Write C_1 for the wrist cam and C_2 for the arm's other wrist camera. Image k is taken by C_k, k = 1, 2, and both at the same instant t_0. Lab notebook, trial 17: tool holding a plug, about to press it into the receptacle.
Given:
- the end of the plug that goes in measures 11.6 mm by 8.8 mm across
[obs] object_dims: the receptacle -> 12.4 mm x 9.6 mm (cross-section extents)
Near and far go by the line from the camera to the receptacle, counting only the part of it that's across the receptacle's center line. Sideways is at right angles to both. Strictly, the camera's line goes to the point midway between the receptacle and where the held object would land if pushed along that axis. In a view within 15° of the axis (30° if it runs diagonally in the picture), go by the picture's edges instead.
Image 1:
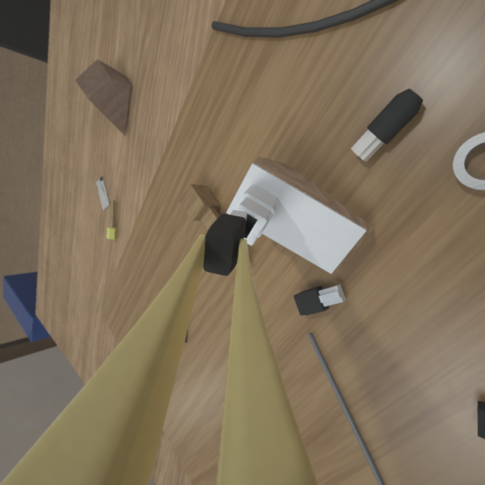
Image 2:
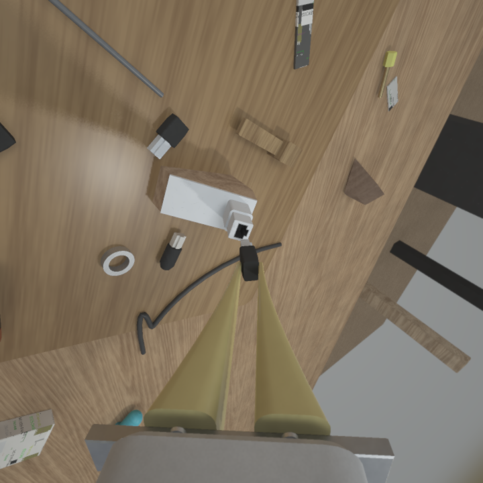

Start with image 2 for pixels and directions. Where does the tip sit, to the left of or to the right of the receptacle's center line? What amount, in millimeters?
0.2 mm right

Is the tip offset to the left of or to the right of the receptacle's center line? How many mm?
0.2 mm right

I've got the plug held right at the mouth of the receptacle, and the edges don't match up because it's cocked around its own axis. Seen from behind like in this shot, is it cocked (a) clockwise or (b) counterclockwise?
b

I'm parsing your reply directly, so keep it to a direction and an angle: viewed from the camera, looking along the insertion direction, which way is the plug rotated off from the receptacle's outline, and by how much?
counterclockwise 21.1°

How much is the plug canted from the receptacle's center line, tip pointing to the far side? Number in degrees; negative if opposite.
0.0

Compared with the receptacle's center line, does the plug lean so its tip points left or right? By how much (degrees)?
0.0 degrees

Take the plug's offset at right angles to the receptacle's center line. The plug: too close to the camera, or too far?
Too far

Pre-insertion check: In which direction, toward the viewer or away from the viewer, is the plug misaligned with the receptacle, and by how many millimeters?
Away from the viewer, 6.2 mm
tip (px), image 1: (239, 222)
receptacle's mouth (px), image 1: (245, 225)
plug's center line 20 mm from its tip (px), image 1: (228, 238)
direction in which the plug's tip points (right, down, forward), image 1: [0.21, -0.39, 0.90]
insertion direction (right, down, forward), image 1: [0.21, -0.39, 0.90]
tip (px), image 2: (244, 245)
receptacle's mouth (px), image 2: (240, 231)
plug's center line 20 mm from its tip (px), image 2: (248, 259)
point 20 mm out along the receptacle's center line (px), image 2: (243, 243)
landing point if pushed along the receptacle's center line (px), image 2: (242, 237)
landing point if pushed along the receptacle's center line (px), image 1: (244, 214)
